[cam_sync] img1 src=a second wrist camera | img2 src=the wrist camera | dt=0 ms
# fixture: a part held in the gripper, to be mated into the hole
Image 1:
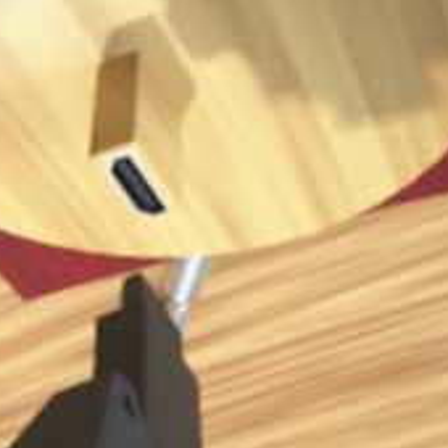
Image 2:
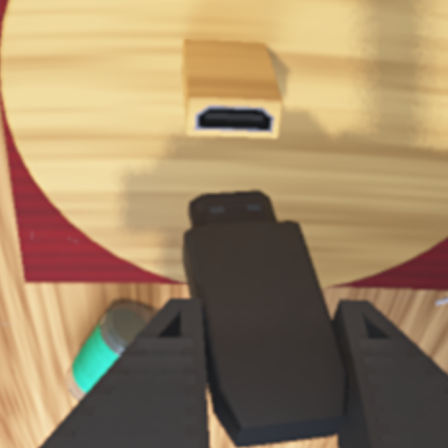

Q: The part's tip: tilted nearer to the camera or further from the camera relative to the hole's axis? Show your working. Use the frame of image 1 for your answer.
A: Tip at x=148, y=307
20 mm back along its center line: x=149, y=408
If it were straight, that would be at x=142, y=422
The difference has a component of 12.5 px nearer to the camera
At about 3.75 px/mm, that's 12.5 / 3.75 = 3.3 mm
Its tail end leans asin(3.3 / 20) = 9° that way, so its tip points further from the camera
Answer: further
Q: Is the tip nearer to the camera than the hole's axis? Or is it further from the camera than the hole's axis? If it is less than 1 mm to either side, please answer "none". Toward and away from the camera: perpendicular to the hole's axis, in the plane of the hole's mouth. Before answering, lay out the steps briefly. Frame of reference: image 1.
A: Image 1: tip at x=148, y=307, hole at x=136, y=187
Image 2: tip at x=229, y=200, hole at x=234, y=118
Let g be the gap along the axis, d the offset away from image 1's camera, and s the offset to the right in image 1
s ≈ 2.9 mm
In image 1 it looks 17.8 mm out along the axis: 0.7 g + 0.72 d - 0.01 s = 17.8
In image 2 it looks 13.4 mm out along the axis: 0.54 g - 0.56 d + 0.63 s = 13.4
Solving: g = 23.5 mm, d = 2.0 mm
Answer: further
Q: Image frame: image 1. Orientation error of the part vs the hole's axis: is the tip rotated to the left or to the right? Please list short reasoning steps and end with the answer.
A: Tip at x=148, y=307
20 mm back along its center line: x=149, y=408
If it were straight, that would be at x=142, y=422
The difference has a component of 6.3 px to the right
At about 7.37 px/mm, that's 6.3 / 7.37 = 0.9 mm
Its tail end leans asin(0.9 / 20) = 3° that way, so its tip points to the left
Answer: left
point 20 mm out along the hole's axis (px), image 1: x=131, y=279
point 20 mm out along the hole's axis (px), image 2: x=245, y=180
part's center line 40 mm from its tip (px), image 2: x=283, y=406
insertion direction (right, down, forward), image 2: [0.00, -0.78, 0.63]
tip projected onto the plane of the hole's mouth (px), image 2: x=218, y=125
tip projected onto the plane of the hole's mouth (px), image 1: x=153, y=196
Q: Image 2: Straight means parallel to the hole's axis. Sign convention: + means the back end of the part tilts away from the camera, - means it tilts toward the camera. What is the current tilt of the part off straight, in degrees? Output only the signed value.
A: +8
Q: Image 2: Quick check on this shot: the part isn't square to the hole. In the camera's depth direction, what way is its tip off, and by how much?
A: Toward the camera, 8°
